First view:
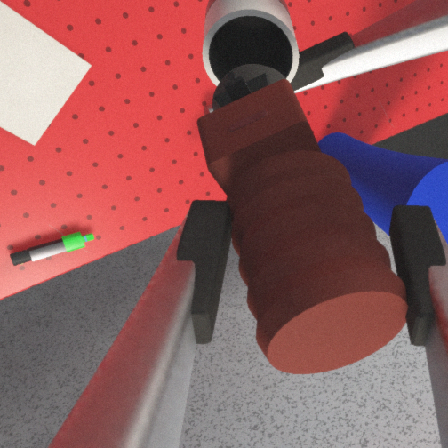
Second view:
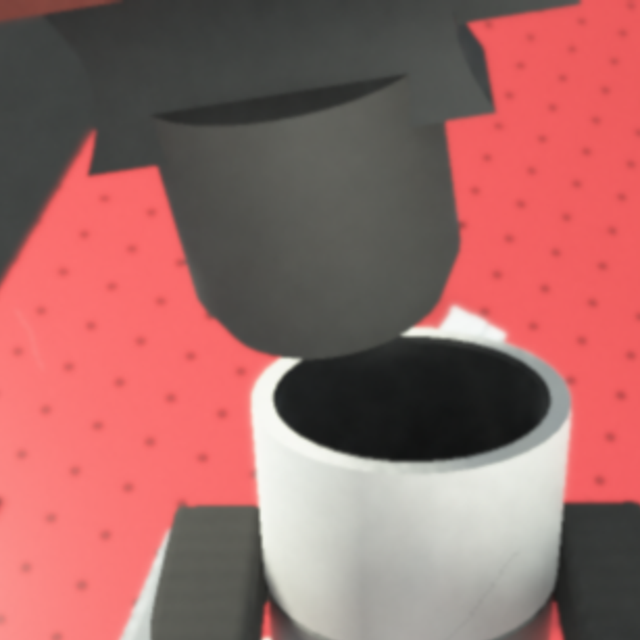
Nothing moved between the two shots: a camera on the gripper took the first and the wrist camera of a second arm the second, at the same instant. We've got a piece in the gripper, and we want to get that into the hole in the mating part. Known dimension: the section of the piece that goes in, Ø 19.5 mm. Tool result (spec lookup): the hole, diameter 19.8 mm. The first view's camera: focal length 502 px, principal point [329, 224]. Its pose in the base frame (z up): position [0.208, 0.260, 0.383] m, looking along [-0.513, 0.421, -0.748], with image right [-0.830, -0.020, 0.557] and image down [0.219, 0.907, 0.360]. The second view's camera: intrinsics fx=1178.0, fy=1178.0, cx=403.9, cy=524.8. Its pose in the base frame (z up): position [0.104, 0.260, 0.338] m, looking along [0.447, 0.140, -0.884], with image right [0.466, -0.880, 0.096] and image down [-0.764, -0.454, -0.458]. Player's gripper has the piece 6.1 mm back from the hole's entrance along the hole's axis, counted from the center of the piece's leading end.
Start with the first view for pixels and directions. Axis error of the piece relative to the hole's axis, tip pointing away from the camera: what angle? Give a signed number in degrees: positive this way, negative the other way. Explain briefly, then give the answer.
If it were straight, the piece would be seen about 28° from end-on
It's seen about 35° from end-on
Its rear end leans 35 - 28 = 7° away from the camera, so its tip points toward the camera
Answer: -7
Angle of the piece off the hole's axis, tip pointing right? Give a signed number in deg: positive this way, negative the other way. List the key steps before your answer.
Tip at [250, 93]
50 mm back along its center line: [306, 246]
If it were straight, that would be at [260, 233]
The difference has a component of 46.0 px right
At about 5.6 px/mm, that's 46.0 / 5.6 = 8.2 mm
Its rear end leans asin(8.2 / 50) = 9° that way, so its tip points left
Answer: -9
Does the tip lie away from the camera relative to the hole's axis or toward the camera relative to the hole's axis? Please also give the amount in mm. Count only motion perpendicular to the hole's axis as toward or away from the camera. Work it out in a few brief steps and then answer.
The first view: tip at [250, 93], hole at [251, 58]
The second view: tip at [335, 298], hole at [411, 393]
Let g be the gap along the axis, d the offset away from the first view's camera, and s the offset to the right in the first view
s ≈ -1.0 mm
In the first view it looks 8.3 mm out along the axis: 0.41 g + 0.91 d + 0.01 s = 8.3
In the second view it looks 6.9 mm out along the axis: 0.89 g + 0.15 d - 0.42 s = 6.9
Solving: g = 6.2 mm, d = 6.3 mm
Answer: away, 6.3 mm
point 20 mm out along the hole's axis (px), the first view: [254, 97]
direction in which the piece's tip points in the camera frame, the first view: [-0.31, -0.72, 0.62]
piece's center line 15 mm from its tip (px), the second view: [291, 96]
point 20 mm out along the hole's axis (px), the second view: [413, 115]
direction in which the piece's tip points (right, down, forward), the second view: [0.15, 0.76, 0.64]
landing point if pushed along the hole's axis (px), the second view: [337, 373]
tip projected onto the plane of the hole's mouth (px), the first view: [249, 82]
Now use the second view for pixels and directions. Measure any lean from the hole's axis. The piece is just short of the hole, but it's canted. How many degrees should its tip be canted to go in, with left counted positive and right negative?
+9°
